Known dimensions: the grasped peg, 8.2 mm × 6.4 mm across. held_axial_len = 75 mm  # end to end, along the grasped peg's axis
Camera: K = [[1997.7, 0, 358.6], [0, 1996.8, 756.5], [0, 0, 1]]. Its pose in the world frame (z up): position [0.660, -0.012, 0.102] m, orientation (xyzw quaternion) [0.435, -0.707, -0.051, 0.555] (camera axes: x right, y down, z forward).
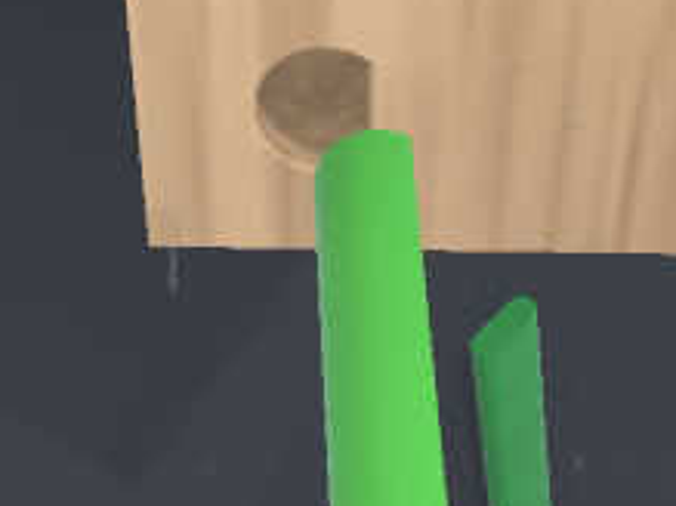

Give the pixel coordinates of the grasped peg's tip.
(375, 182)
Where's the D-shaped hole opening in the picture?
(325, 112)
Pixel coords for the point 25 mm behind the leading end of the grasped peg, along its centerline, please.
(397, 449)
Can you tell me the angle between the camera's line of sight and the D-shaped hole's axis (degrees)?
37°
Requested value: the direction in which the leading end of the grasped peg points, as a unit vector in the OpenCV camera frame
[-0.04, -0.80, 0.60]
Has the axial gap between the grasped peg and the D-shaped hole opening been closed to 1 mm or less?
no
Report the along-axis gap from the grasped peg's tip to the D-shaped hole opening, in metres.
0.0055 m
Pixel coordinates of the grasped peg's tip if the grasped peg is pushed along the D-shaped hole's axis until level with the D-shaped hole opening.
(376, 129)
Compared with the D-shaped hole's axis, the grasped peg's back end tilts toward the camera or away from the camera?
toward
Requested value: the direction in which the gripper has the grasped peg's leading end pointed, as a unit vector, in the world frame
[-0.05, -0.71, -0.70]
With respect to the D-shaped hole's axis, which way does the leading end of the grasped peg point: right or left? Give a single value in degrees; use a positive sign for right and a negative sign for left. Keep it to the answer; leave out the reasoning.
-3
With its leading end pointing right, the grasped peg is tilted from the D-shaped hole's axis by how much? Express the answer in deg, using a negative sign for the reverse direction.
-3
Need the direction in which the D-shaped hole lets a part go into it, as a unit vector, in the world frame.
[-0.02, -0.75, -0.67]
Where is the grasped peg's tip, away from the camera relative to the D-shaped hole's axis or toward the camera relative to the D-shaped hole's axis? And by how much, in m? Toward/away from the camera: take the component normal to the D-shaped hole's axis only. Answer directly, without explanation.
away, 0.0013 m
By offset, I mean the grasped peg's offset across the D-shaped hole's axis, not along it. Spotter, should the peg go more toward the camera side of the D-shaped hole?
Yes
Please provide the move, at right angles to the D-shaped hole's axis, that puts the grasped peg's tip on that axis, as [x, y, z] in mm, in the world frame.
[1.4, 2.3, -2.6]
